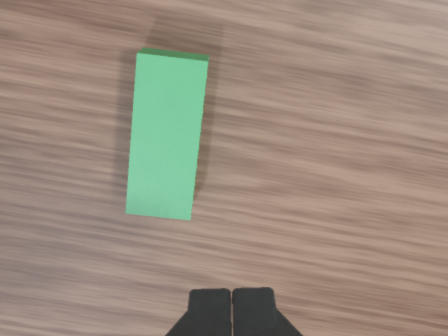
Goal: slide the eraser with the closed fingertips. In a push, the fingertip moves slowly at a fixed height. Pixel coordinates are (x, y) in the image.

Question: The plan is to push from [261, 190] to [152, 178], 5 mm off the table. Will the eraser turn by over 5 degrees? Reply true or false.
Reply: true
